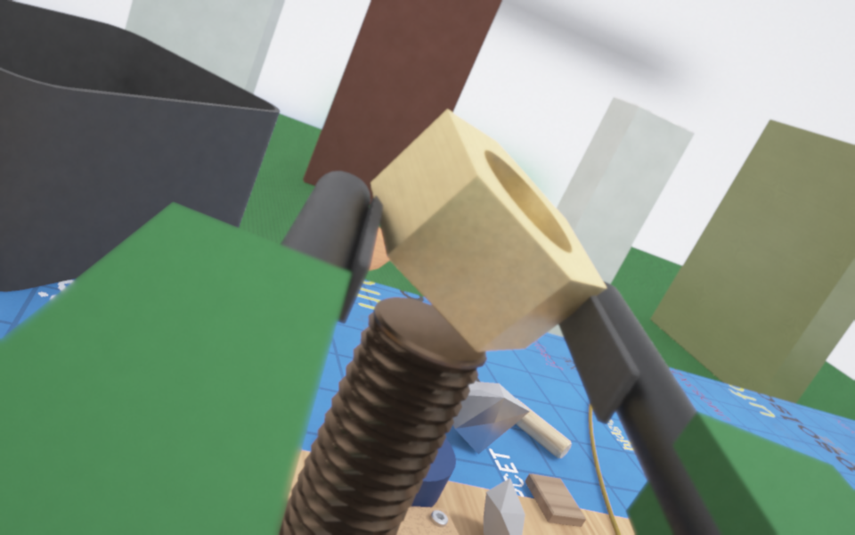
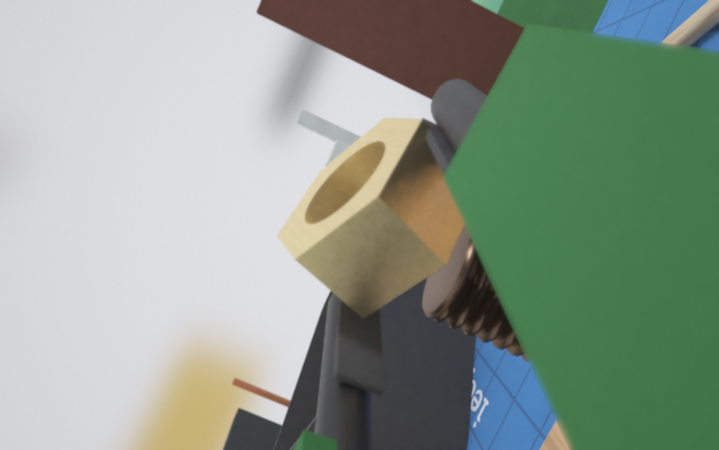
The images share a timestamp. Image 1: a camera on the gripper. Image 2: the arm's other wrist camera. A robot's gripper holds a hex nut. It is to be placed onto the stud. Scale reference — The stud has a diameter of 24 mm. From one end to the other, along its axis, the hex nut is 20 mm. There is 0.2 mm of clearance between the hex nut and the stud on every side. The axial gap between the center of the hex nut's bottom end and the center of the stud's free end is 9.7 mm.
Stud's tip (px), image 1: [432, 327]
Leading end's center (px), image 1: [448, 268]
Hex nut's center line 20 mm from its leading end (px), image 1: [527, 202]
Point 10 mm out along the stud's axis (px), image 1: [454, 281]
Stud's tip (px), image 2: [445, 267]
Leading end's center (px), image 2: [403, 240]
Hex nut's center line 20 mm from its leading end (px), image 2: [345, 182]
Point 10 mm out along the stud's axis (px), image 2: [404, 249]
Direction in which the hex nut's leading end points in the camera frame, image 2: [0.68, 0.64, 0.36]
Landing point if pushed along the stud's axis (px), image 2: [440, 257]
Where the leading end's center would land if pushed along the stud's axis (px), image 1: [428, 311]

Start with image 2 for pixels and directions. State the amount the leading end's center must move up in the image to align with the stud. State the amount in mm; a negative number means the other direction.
-1.8

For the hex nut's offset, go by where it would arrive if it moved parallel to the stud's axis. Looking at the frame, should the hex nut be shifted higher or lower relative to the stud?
Lower

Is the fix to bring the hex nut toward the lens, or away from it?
Toward the lens, 6.8 mm.

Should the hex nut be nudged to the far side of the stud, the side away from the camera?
No

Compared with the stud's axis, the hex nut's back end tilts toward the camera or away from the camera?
Toward

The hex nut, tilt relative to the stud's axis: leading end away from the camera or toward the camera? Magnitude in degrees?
Away, 16°

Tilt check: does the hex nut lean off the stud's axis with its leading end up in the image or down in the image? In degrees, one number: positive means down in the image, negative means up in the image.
18

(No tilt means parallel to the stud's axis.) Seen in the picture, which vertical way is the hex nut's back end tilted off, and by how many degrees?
Up, 18°
